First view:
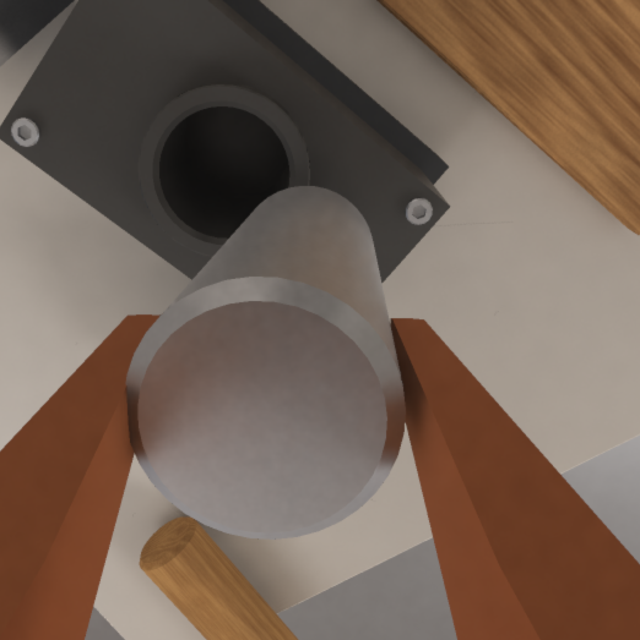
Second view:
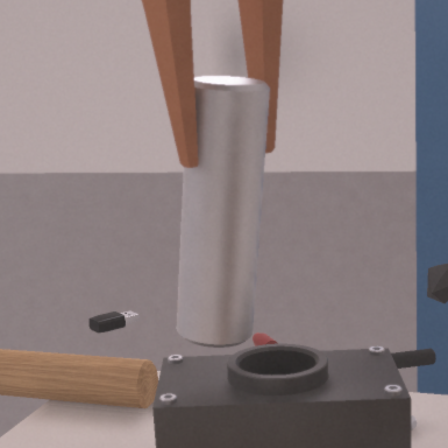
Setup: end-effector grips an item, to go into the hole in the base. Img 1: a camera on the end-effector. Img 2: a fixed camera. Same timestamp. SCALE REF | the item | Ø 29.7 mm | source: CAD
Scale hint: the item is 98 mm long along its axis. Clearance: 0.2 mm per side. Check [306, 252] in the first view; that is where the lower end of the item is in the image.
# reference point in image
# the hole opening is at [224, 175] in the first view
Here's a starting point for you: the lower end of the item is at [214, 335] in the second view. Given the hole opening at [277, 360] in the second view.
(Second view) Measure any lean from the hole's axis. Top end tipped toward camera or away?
toward
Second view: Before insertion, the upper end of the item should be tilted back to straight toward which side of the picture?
Left
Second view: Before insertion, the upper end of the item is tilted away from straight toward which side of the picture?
Right
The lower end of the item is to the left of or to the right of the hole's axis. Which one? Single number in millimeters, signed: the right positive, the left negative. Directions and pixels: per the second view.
-23.9
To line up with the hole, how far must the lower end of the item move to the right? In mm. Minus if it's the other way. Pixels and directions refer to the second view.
+23.9
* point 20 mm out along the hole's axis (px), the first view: [215, 194]
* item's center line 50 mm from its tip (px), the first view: [291, 308]
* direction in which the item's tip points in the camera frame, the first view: [0.07, -0.31, 0.95]
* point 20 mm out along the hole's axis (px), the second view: [275, 311]
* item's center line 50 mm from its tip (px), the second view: [221, 209]
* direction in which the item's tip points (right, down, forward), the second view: [-0.04, 0.95, 0.30]
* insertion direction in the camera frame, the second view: [0.07, 0.97, 0.25]
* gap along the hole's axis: 11.5 mm
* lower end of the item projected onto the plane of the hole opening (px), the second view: [216, 362]
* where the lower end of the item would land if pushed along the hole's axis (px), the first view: [305, 239]
